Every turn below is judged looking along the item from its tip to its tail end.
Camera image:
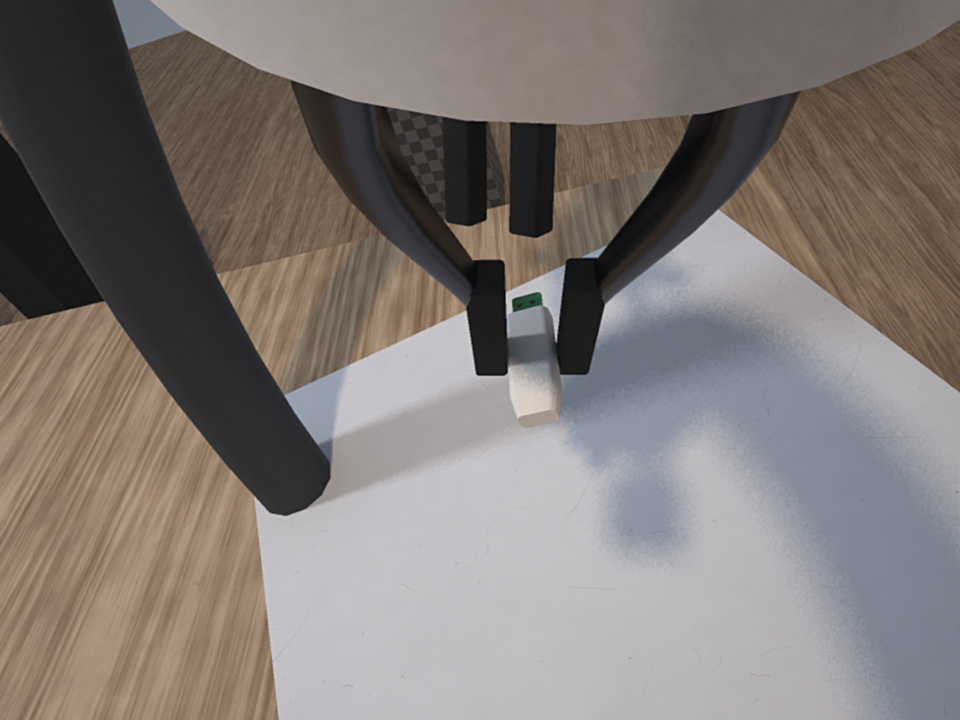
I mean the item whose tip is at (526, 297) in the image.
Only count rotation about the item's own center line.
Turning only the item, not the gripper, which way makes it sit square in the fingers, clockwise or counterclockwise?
Counterclockwise
